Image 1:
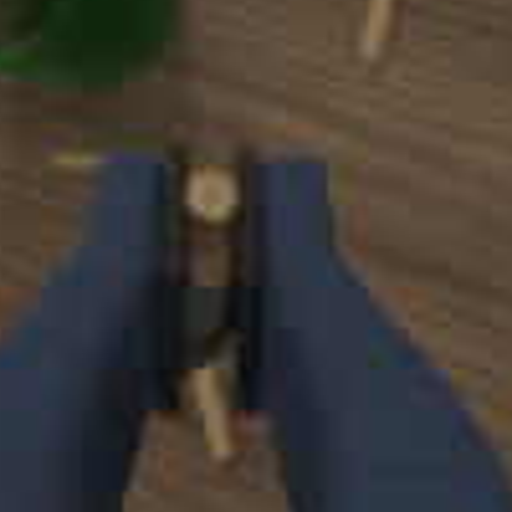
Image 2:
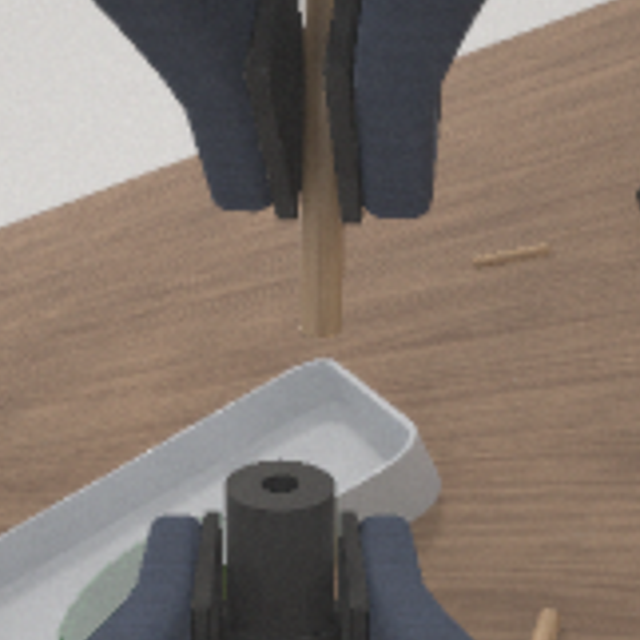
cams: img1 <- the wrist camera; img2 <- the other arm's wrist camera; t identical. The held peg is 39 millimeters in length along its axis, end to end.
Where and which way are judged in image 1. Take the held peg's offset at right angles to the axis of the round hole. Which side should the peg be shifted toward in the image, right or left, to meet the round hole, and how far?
Left, 5.4 mm

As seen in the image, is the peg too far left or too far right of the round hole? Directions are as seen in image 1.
Too far right

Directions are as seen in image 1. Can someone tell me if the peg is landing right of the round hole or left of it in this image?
It's landing right of it.

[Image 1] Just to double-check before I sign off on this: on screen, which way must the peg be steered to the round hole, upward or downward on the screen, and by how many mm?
Upward, 2.2 mm
